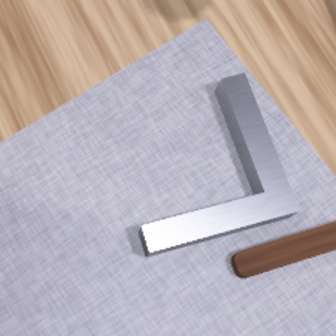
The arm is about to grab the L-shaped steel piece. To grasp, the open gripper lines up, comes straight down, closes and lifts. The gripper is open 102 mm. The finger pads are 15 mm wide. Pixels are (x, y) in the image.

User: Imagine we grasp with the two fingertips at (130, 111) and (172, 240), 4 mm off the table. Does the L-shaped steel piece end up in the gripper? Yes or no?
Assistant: No
